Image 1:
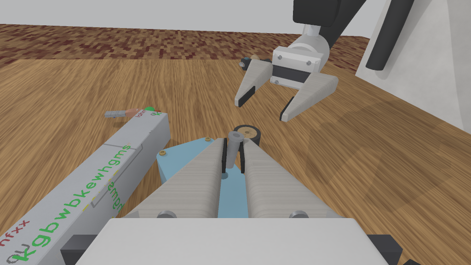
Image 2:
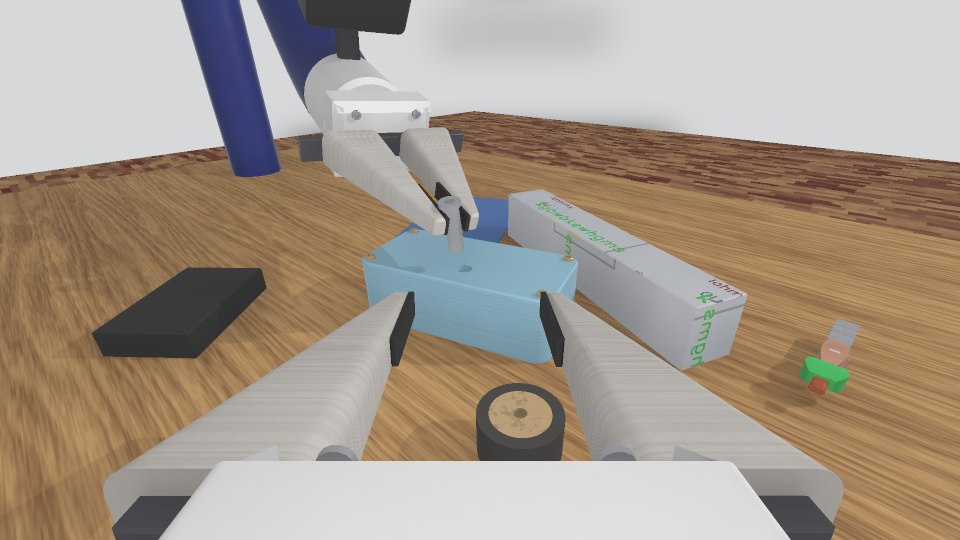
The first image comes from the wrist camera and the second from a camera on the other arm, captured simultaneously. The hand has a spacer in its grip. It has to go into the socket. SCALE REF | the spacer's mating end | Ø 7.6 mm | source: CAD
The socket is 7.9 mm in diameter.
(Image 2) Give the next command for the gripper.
Tilt the spacer's tail end 5 deg to the right and 10 deg away from the viewer, pivoting on its lower end. Shift the spacer 3.3 mm to the right and 0.7 mm away from the viewer. Then slide it straight in.
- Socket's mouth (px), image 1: [223, 175]
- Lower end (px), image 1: [228, 165]
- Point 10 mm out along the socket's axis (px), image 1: [223, 165]
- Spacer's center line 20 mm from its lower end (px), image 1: [234, 141]
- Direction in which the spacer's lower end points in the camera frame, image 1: [-0.23, 0.85, 0.48]
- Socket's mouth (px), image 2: [464, 268]
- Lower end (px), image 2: [456, 248]
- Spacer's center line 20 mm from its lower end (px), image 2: [450, 210]
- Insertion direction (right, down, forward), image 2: [0.01, 0.88, 0.47]
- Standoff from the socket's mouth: 11.3 mm
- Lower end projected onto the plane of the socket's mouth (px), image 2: [457, 269]
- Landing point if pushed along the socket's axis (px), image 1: [227, 176]
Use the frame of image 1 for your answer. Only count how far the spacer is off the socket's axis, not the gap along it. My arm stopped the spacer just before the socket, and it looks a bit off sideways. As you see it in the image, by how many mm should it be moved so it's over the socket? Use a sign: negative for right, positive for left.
+3.2 mm
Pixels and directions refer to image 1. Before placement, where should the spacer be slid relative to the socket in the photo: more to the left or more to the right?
It should be slid more to the left.
